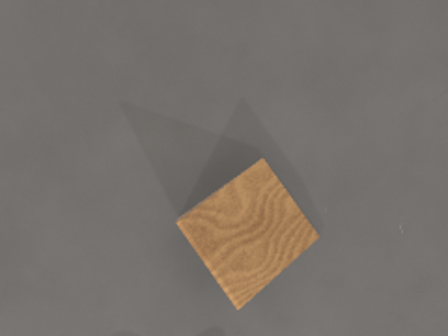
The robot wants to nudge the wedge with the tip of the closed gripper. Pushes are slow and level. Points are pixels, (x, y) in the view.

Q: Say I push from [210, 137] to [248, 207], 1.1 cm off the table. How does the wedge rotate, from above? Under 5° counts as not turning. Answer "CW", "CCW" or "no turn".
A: CW
